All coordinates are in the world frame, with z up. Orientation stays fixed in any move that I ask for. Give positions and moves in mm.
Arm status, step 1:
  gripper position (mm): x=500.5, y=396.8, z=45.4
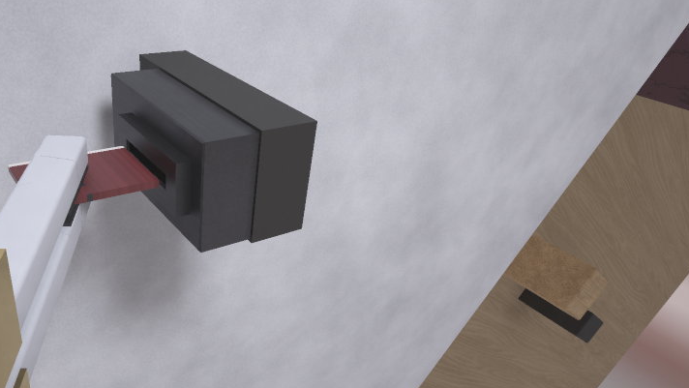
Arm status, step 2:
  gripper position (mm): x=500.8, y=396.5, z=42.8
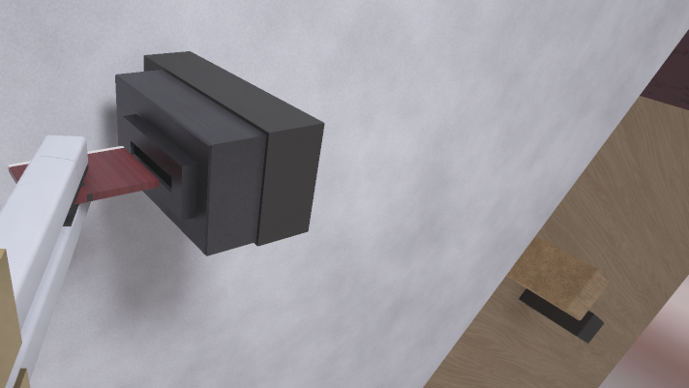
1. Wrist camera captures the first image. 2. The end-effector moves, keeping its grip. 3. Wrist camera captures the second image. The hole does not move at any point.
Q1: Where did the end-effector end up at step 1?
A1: x=500.5, y=396.8, z=45.4
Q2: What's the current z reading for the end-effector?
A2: 42.8 mm
